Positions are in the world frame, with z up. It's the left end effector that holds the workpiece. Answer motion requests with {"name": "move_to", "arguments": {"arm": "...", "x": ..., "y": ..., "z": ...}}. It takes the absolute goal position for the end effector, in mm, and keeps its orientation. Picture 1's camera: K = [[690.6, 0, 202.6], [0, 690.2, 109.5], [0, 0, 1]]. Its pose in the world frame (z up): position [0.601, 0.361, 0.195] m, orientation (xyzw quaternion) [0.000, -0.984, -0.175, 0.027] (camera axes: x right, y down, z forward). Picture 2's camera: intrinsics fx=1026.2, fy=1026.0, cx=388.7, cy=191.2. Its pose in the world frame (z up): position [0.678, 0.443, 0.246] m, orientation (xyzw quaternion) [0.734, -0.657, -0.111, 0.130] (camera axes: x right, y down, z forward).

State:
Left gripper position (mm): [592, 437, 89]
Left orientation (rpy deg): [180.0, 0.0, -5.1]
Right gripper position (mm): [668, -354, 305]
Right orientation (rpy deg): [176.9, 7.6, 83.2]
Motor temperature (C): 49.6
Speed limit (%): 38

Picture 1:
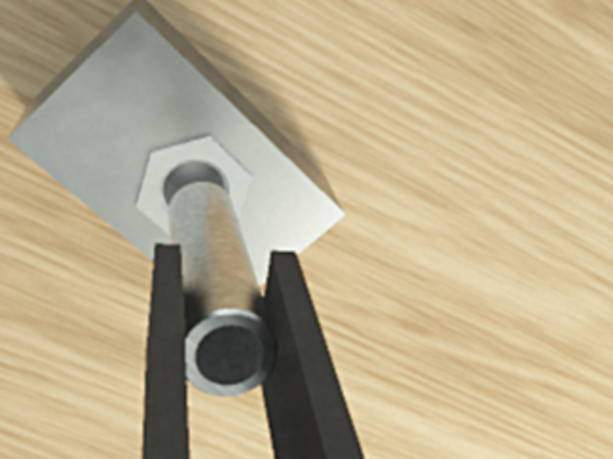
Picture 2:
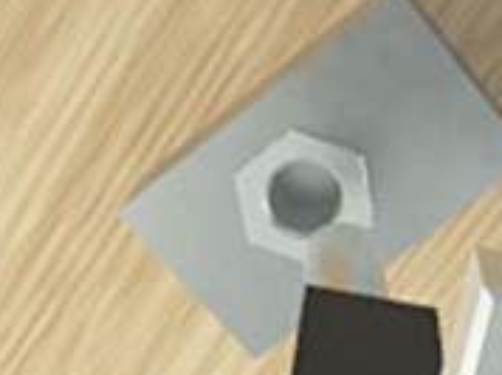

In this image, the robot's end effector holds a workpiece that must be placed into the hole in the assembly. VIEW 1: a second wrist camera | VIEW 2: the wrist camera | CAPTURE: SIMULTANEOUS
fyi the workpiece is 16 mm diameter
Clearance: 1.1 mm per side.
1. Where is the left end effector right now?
[592, 437, 89]
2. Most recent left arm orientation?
[180.0, 0.0, -5.1]
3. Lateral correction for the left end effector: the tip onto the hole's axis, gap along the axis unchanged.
{"name": "move_to", "arguments": {"arm": "left", "x": 592, "y": 447, "z": 89}}
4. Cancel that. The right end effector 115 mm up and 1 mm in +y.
{"name": "move_to", "arguments": {"arm": "right", "x": 668, "y": -353, "z": 420}}
